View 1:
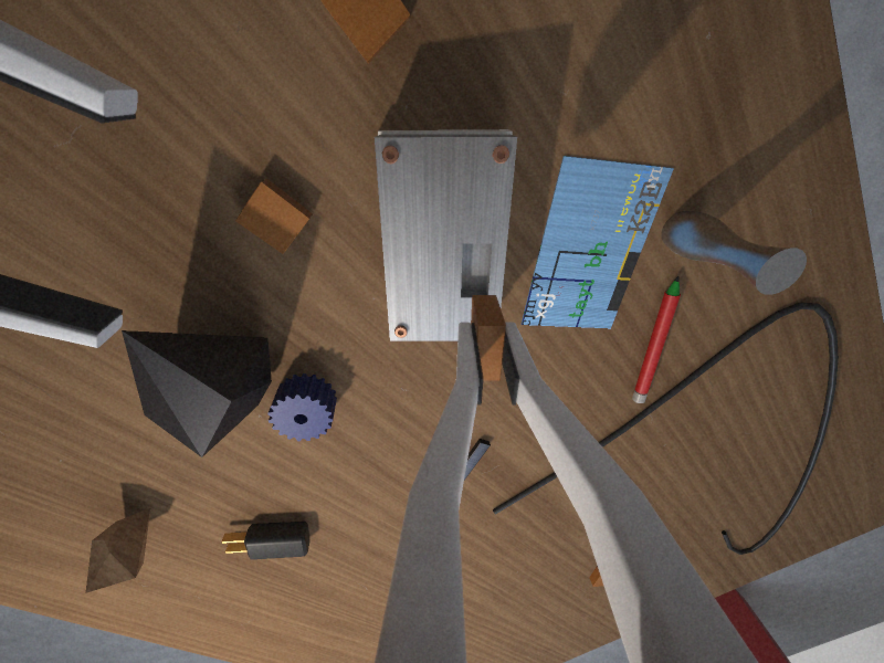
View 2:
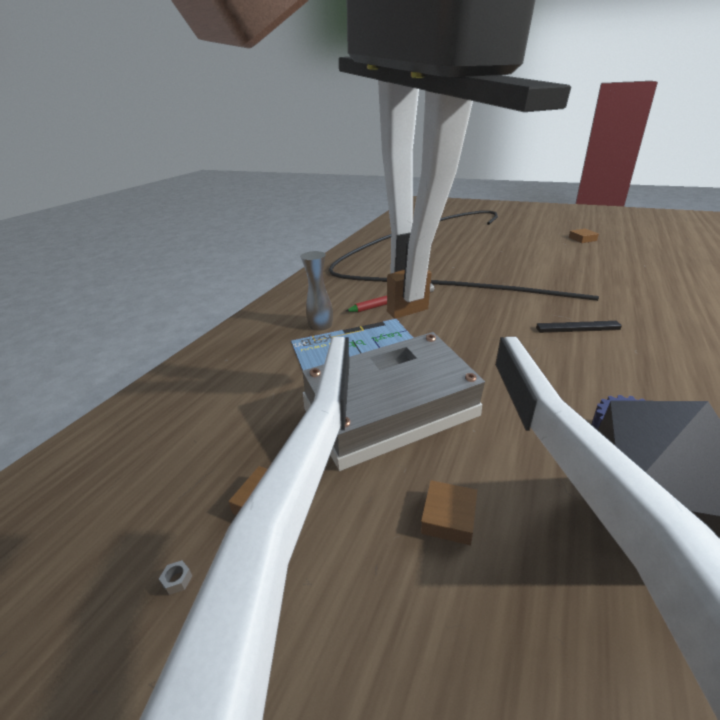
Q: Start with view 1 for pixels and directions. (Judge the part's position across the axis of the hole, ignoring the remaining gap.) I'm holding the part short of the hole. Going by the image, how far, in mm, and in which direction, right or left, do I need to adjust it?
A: 1.6 mm, right
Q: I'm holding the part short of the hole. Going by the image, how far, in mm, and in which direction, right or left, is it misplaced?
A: 1.6 mm, left
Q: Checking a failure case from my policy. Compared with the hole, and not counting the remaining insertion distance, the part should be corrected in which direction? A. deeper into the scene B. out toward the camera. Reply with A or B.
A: B
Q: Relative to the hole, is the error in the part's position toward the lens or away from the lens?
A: Away from the lens
